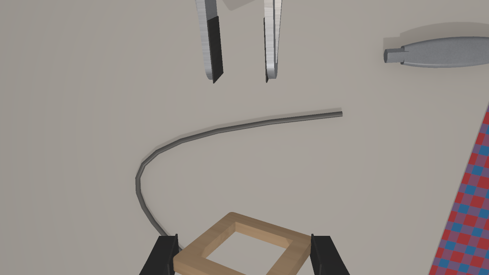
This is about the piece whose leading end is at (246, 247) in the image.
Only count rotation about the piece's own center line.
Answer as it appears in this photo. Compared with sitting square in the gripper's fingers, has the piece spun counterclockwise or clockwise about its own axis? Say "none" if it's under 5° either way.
clockwise
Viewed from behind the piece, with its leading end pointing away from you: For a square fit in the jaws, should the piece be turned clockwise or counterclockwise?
clockwise
